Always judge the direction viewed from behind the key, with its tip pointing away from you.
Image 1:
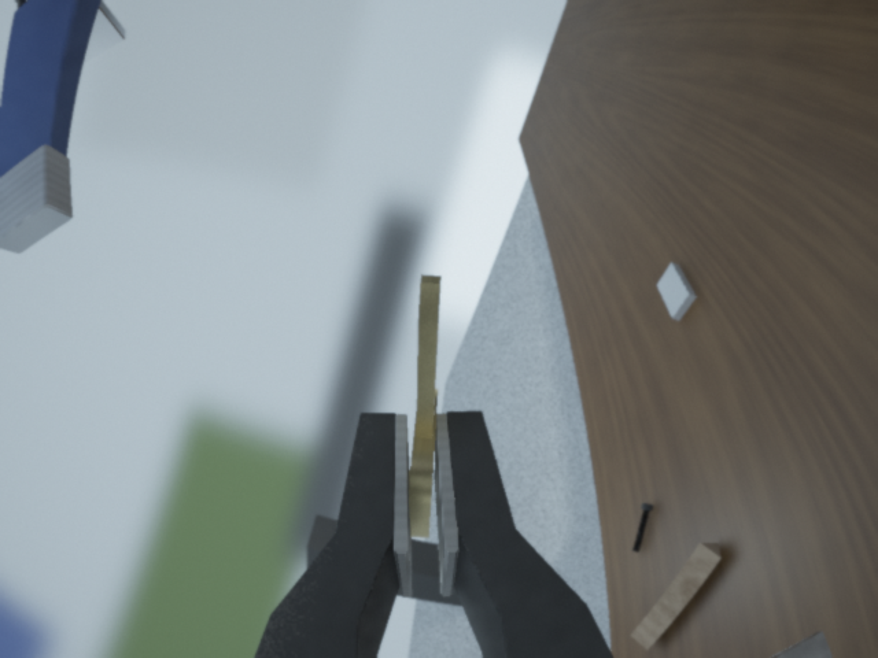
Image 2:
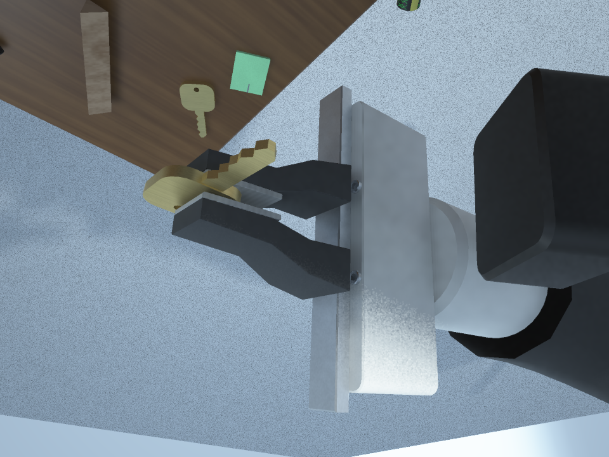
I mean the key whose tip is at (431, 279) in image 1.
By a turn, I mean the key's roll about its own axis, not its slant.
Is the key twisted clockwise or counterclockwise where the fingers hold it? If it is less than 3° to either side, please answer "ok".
Counterclockwise
